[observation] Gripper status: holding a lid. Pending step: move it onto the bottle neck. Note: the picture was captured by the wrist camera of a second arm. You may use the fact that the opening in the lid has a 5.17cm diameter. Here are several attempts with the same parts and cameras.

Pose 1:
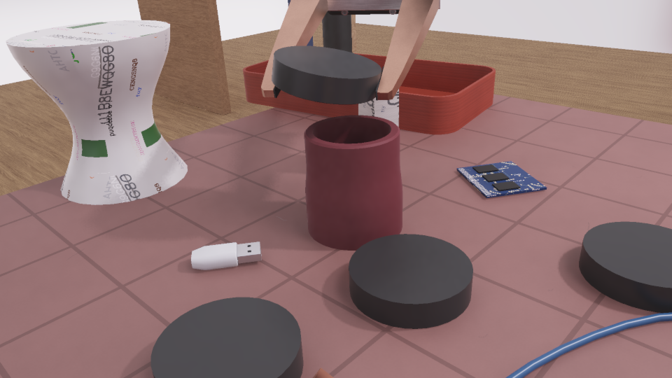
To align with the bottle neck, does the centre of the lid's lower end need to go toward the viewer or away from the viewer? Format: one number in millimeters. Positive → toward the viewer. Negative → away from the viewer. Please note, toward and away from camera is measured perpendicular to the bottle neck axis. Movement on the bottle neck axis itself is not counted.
11.3
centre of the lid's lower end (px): [324, 85]
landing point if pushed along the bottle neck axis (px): [326, 123]

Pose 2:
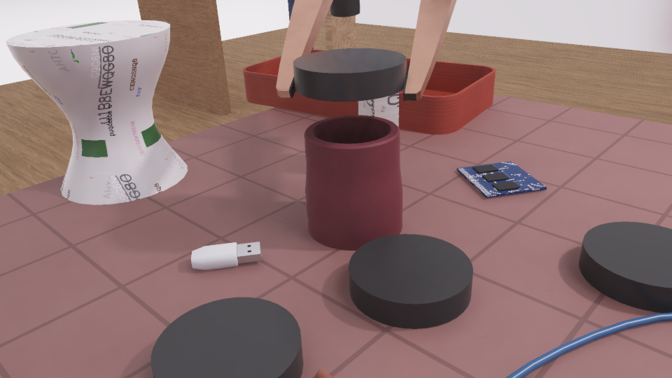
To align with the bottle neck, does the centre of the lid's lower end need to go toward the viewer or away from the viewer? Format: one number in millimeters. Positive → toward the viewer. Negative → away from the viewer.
0.0
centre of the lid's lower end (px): [350, 85]
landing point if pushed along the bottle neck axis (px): [351, 129]

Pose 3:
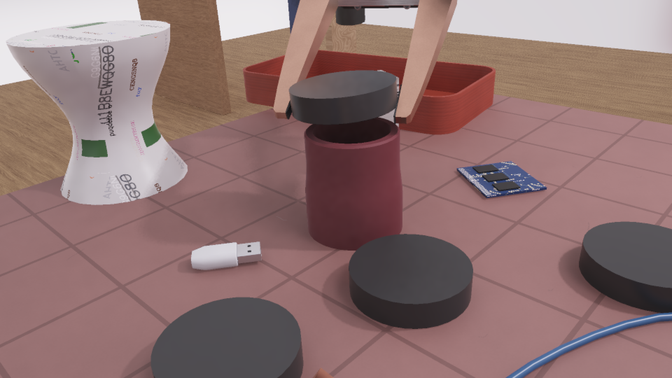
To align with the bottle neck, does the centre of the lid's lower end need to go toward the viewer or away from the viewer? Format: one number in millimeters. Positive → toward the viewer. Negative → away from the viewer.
6.8
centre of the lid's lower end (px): [344, 107]
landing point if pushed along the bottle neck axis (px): [345, 125]

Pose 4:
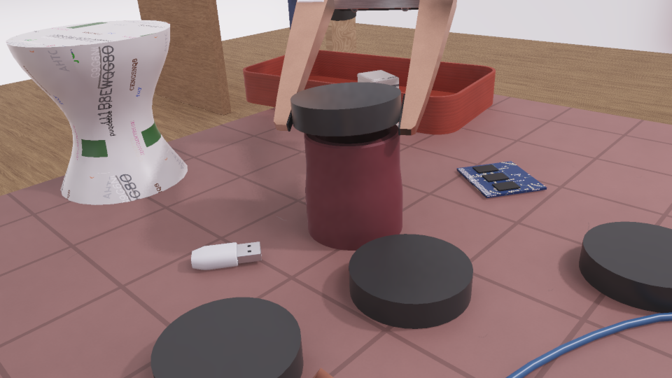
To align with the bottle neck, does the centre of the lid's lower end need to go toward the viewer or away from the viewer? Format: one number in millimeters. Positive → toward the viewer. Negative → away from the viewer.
-2.1
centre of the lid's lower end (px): [347, 119]
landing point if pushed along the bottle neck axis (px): [347, 131]

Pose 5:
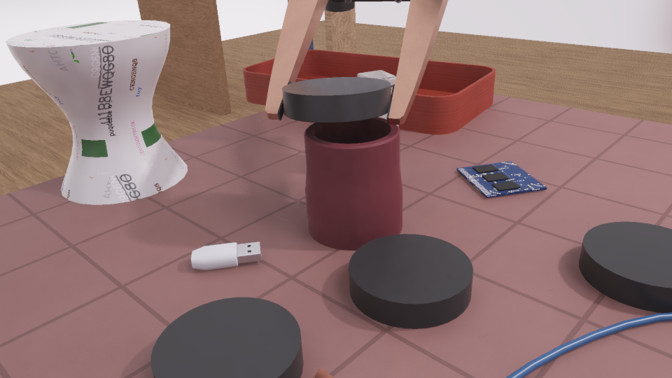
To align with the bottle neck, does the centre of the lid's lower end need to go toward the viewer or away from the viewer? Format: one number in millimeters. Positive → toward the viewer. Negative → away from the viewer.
4.6
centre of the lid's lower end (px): [337, 110]
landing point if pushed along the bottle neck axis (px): [338, 127]

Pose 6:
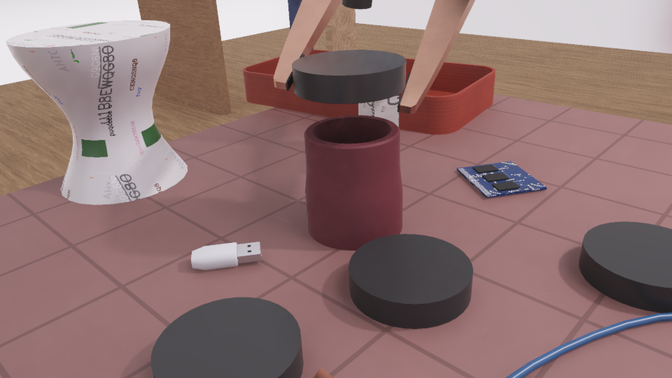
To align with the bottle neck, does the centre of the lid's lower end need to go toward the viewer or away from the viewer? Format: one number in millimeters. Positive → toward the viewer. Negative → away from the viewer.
-2.6
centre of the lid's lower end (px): [349, 87]
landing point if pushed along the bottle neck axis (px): [351, 131]

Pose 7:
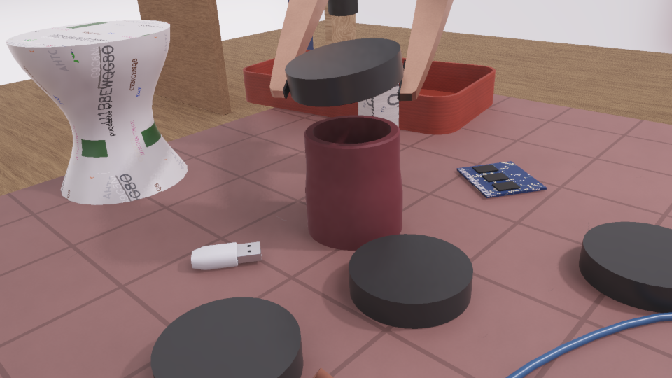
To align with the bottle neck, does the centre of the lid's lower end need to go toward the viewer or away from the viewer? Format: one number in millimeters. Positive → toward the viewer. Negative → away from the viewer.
-8.1
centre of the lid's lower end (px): [347, 83]
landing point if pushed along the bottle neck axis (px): [348, 135]
